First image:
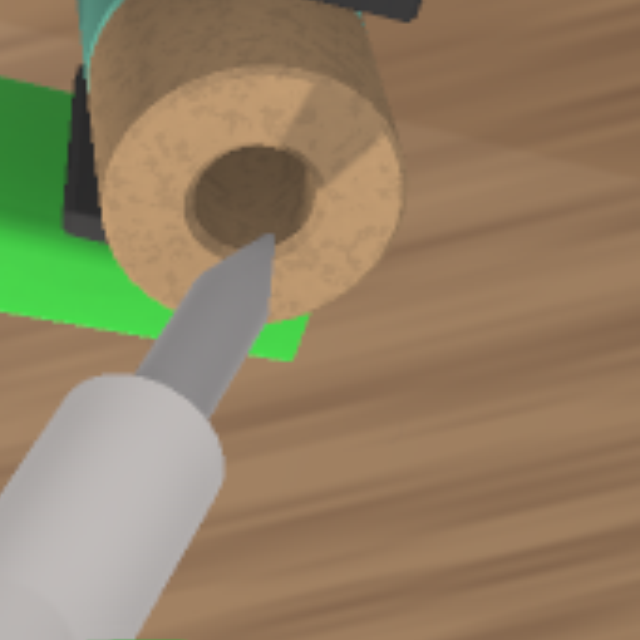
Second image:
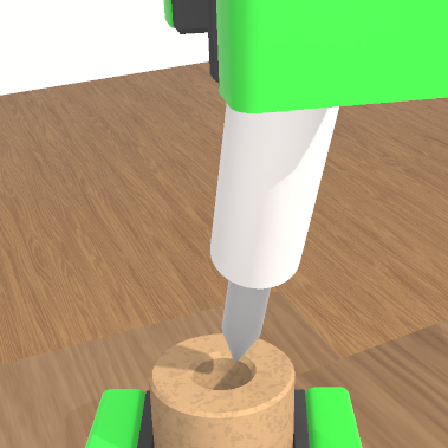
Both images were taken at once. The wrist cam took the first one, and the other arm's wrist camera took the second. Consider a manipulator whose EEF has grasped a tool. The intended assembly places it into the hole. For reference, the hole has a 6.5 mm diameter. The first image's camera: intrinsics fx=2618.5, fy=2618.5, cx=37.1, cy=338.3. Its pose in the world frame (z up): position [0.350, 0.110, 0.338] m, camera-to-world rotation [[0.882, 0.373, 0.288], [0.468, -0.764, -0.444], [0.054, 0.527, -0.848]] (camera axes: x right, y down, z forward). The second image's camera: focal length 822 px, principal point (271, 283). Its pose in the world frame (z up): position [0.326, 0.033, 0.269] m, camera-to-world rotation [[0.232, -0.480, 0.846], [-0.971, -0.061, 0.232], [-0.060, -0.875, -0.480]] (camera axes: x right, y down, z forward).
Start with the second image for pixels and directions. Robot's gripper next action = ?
Swing the tool's tail end 6° to the left and 25° further from the camera, pivoting on its tip. Move the tool 2 mm to the left and 1 mm nearer to the camera. Then guide it straight in.
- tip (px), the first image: (269, 238)
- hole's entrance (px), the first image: (255, 203)
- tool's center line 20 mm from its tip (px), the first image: (133, 457)
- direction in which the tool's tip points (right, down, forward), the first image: [0.39, -0.55, 0.74]
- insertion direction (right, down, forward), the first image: [-0.04, -0.58, 0.81]
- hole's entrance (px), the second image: (222, 370)
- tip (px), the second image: (235, 359)
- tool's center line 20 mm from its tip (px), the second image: (256, 247)
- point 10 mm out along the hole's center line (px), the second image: (219, 292)
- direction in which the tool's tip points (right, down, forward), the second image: [-0.13, 0.60, 0.79]
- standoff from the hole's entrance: 1 mm
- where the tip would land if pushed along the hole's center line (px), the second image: (236, 364)
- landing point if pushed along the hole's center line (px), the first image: (268, 231)
